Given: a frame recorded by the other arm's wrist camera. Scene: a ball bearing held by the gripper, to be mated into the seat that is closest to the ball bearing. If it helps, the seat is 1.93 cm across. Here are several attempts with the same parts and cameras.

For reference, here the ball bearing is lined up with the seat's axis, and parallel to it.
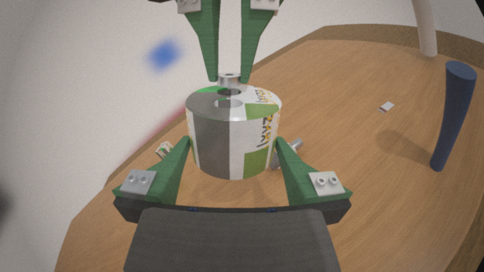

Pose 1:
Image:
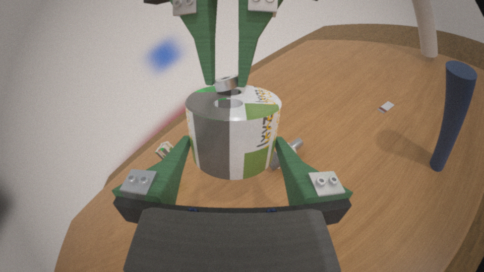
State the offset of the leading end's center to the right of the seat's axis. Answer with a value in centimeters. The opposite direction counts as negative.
-0.08
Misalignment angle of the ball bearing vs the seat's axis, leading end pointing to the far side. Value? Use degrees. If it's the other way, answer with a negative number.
-4
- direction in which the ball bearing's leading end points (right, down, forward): [0.24, 0.84, 0.48]

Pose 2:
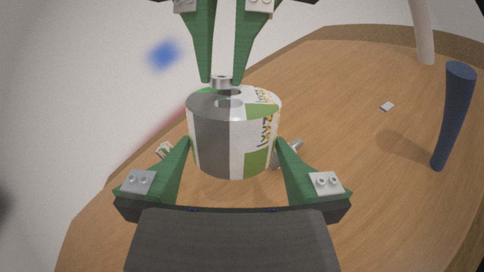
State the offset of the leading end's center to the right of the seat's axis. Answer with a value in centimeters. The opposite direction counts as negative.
-0.62
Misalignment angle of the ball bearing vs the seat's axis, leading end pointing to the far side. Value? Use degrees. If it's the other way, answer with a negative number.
-2
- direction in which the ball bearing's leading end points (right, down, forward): [-0.07, 0.85, 0.52]
